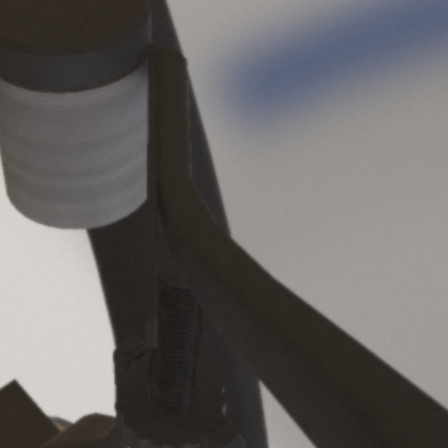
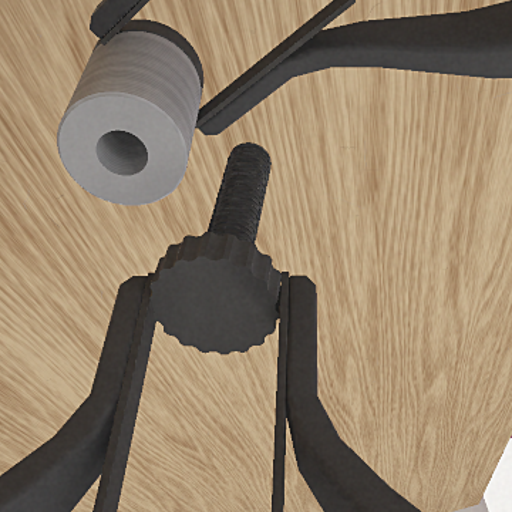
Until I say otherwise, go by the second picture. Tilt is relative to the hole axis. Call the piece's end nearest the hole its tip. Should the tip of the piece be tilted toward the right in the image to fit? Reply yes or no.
no
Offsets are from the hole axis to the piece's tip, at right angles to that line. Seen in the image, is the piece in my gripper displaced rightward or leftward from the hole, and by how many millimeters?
Rightward, 17.1 mm
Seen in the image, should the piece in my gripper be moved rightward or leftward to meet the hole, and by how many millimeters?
Leftward, 17.1 mm
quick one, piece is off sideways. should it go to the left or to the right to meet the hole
to the left
